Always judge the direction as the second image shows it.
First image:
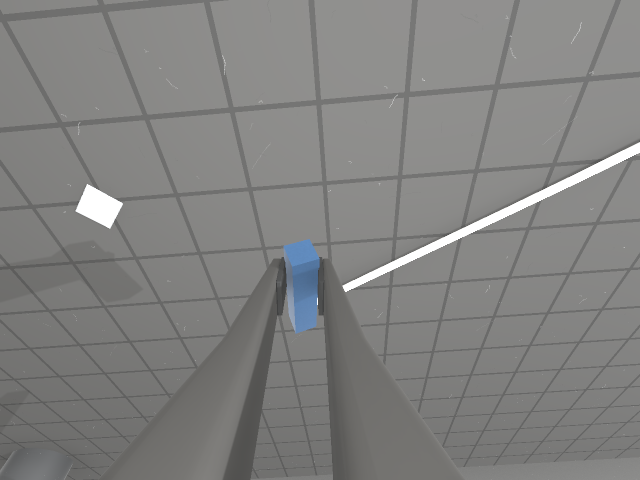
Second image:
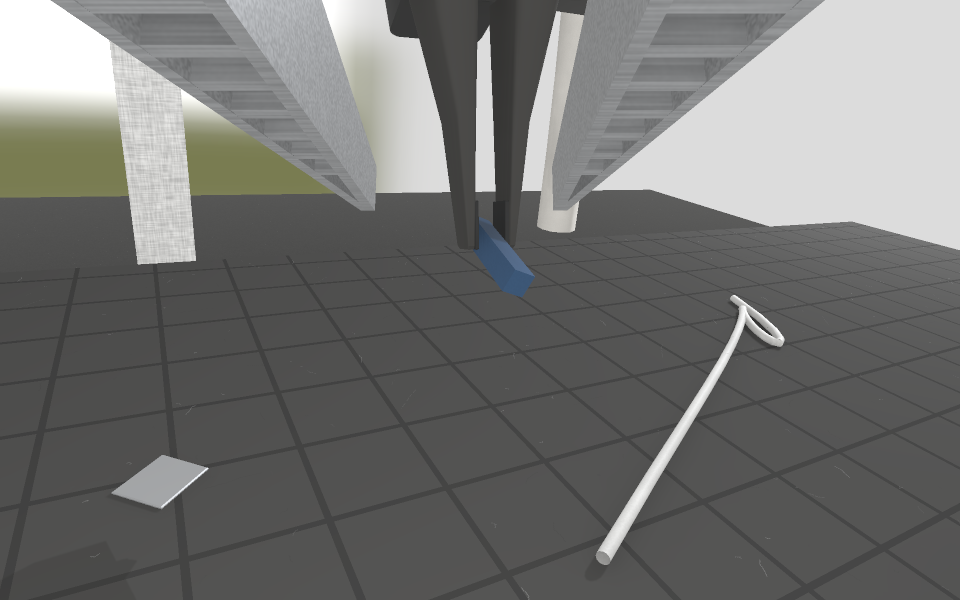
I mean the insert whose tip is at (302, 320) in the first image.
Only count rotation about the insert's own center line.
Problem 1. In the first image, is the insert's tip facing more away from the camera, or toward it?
away

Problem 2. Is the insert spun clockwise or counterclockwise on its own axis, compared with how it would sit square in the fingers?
clockwise
